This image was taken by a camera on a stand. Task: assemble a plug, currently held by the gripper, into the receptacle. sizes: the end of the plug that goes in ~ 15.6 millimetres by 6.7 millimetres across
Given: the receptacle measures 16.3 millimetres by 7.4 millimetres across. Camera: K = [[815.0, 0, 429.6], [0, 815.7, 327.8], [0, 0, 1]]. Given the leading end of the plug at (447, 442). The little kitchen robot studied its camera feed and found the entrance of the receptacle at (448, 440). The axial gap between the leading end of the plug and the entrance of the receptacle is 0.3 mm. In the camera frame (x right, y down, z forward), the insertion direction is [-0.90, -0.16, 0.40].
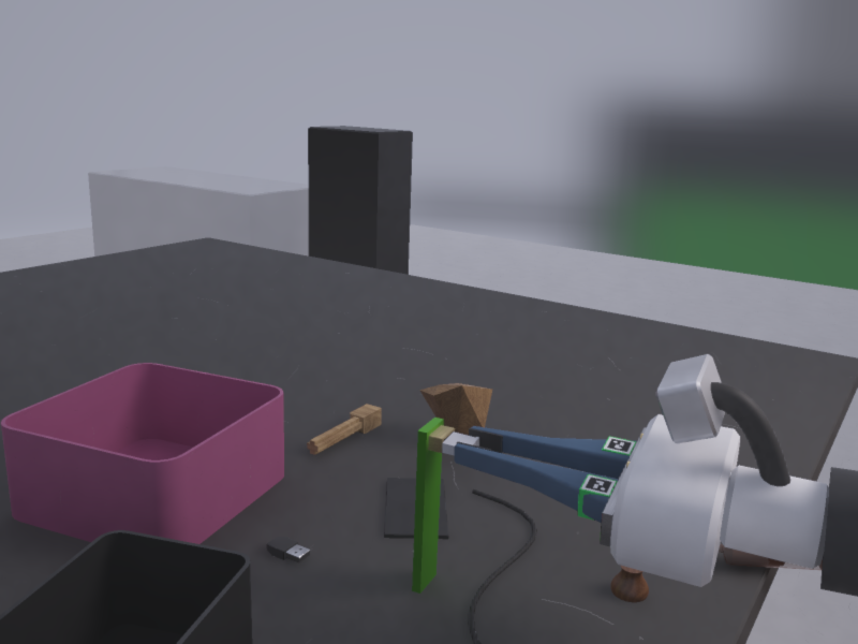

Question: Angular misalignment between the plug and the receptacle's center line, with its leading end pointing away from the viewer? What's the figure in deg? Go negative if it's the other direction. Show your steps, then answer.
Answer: If it were straight, the plug would be seen about 69° from end-on
It's seen about 69° from end-on
Its tail end leans 69 - 69 = 0°
=> 0

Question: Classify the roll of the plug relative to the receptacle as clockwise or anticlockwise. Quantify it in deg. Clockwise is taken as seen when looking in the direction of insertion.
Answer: Anticlockwise, 5 degrees

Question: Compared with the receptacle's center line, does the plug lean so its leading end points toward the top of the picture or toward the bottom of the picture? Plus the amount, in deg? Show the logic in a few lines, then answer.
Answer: Leading end at (447, 442)
10 mm back along its center line: (462, 445)
If it were straight, that would be at (462, 445)
The difference has a component of 0.3 px toward the bottom of the picture
At about 1.64 px/mm, that's 0.3 / 1.64 = 0.2 mm
Its tail end leans asin(0.2 / 10) = 1° that way, so its leading end points toward the top of the picture
=> Up, 1 degree

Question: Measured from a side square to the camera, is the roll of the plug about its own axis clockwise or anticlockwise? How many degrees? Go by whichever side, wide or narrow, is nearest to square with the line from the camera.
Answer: Anticlockwise, 32 degrees

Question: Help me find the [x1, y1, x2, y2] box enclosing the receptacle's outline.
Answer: [442, 430, 454, 450]

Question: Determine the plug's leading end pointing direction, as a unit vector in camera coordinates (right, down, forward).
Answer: [-0.90, -0.17, 0.41]

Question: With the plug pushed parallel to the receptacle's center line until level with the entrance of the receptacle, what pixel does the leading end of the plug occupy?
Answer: (447, 442)

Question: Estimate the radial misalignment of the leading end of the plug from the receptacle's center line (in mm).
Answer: 2.2 mm
